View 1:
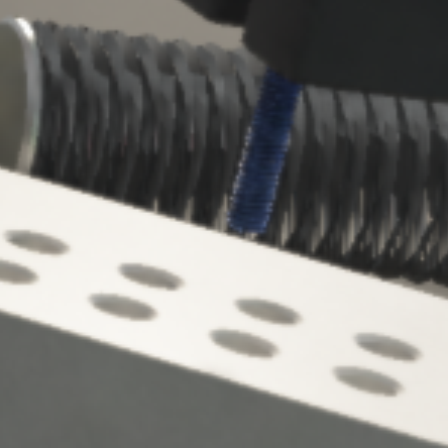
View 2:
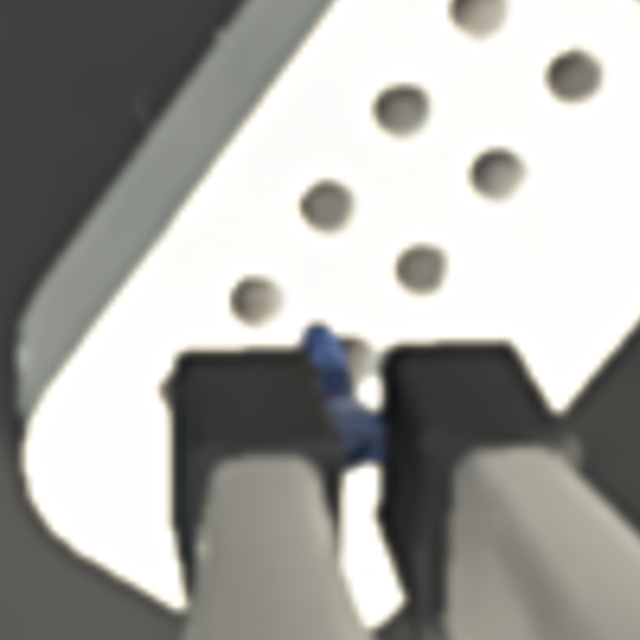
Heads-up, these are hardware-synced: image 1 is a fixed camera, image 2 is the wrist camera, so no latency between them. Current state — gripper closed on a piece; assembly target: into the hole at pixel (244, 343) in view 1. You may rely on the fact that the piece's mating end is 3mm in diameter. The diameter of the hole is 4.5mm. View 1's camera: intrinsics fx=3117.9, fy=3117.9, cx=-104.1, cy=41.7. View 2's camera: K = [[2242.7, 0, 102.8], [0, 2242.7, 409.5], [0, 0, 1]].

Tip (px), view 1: [245, 226]
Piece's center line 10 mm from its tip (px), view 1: [278, 97]
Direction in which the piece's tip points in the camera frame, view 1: [-0.21, 0.94, 0.26]
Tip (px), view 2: [317, 335]
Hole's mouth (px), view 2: [253, 301]
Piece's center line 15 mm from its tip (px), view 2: [345, 421]
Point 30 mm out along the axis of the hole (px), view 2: [309, 475]
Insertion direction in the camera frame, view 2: [-0.06, -0.42, 0.91]
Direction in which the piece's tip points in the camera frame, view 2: [-0.04, -0.42, 0.91]
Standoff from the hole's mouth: 7.5 mm
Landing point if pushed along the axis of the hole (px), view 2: [302, 297]
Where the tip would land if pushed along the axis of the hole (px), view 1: [221, 323]
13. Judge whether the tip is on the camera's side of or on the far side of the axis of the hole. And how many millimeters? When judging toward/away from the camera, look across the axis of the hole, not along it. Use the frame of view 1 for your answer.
Far side, 3.3 mm
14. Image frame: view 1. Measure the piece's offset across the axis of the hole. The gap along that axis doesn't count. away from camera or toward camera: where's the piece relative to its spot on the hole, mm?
away from camera, 3.3 mm
